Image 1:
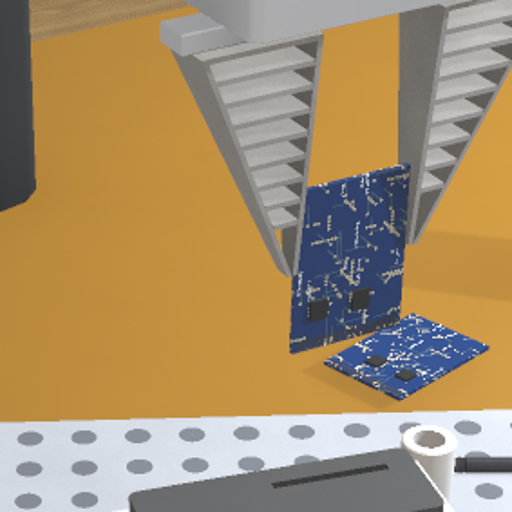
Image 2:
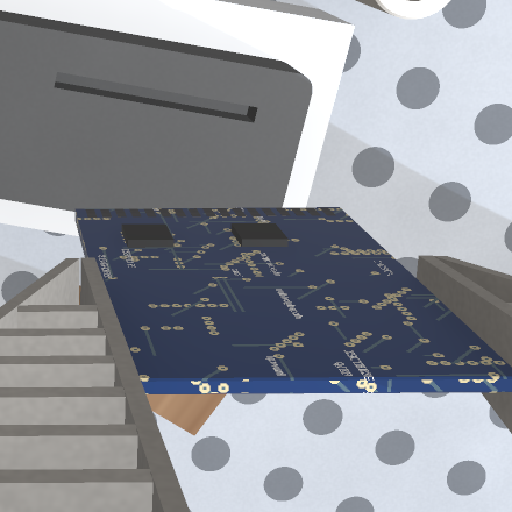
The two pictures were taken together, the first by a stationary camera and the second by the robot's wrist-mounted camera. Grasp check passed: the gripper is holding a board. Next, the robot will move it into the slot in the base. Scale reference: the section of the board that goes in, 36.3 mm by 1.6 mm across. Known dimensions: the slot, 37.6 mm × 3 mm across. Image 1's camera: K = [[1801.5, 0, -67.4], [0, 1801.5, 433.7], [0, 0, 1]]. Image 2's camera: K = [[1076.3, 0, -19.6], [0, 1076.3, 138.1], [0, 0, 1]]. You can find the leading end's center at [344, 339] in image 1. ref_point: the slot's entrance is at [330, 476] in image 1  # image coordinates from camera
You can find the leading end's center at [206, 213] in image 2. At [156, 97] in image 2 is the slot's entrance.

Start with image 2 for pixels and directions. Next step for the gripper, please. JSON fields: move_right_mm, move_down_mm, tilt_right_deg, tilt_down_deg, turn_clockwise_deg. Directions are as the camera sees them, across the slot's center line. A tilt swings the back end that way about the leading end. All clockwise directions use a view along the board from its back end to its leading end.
{"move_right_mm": 0.8, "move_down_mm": -4.6, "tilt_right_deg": 0, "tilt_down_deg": 1, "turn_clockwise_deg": 11}
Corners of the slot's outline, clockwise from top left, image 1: [270, 483], [385, 463], [389, 468], [274, 488]
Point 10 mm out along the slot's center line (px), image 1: [331, 449]
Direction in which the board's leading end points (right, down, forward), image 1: [0.08, 0.84, 0.53]
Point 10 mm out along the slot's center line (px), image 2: [164, 110]
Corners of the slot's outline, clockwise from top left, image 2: [57, 71], [257, 107], [254, 122], [53, 87]
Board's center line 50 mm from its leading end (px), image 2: [314, 377]
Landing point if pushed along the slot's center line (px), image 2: [150, 121]
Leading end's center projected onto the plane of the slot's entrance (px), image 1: [335, 484]
